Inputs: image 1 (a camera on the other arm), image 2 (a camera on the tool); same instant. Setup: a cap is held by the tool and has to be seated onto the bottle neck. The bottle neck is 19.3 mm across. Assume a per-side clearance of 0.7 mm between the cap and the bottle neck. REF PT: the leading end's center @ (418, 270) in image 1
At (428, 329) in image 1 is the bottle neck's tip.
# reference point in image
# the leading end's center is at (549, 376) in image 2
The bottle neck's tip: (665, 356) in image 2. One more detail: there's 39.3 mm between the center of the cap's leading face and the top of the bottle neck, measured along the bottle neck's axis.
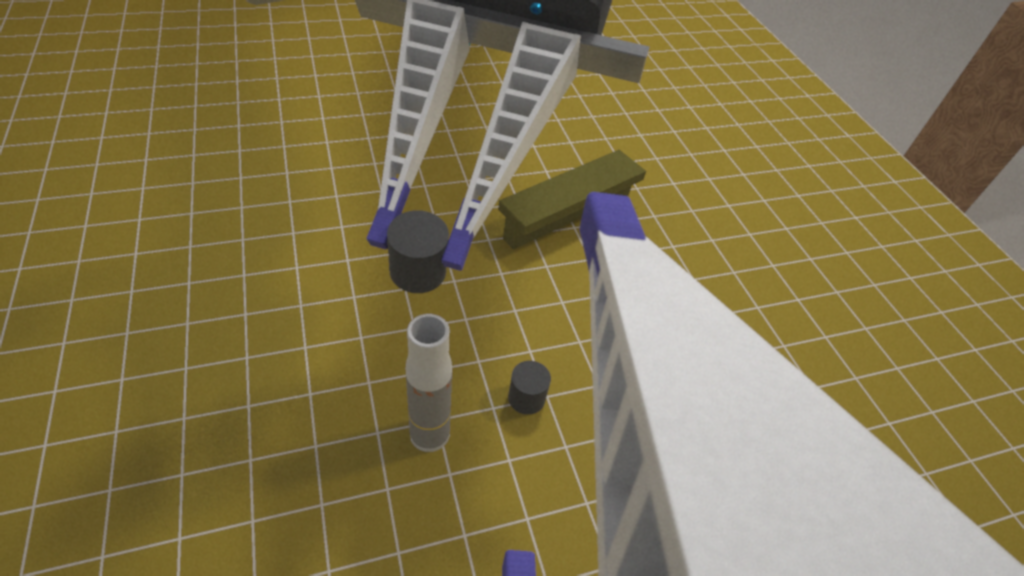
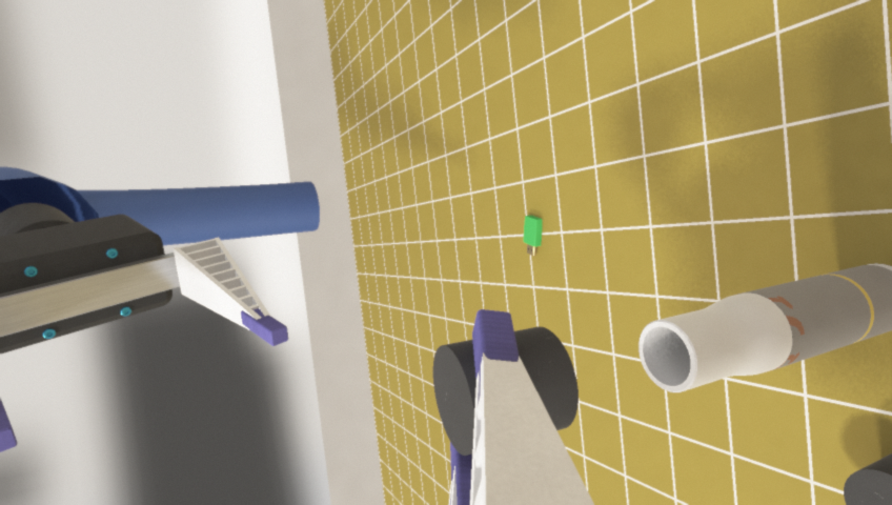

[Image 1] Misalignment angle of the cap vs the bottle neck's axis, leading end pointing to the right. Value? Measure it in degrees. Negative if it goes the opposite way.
-1.3
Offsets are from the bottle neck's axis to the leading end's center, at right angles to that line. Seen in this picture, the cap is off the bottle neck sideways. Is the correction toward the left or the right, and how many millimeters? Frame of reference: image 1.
Toward the right, 3.9 mm
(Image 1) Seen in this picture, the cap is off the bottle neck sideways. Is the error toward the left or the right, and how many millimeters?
Toward the left, 3.9 mm
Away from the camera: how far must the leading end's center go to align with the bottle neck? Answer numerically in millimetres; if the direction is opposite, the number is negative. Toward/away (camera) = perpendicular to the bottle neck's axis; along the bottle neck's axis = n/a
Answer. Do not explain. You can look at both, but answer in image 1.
-1.6
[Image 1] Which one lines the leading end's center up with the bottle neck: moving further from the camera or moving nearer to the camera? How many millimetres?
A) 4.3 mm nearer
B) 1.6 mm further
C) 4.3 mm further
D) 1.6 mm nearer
D
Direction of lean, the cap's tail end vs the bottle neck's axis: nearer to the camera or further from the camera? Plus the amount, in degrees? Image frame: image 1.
nearer, 5.7°
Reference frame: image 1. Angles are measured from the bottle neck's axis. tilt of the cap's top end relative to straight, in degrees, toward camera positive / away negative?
+5.7°
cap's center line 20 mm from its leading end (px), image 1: (418, 240)
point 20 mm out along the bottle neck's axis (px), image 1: (428, 302)
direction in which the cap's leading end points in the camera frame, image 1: [-0.12, 0.57, 0.82]
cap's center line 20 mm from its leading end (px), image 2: (469, 395)
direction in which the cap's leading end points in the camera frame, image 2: [0.93, -0.13, 0.34]
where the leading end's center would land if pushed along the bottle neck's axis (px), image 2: (671, 344)
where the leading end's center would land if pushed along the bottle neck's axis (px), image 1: (419, 327)
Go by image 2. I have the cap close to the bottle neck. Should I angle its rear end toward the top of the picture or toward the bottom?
Bottom
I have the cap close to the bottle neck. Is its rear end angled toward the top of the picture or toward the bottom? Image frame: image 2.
Top
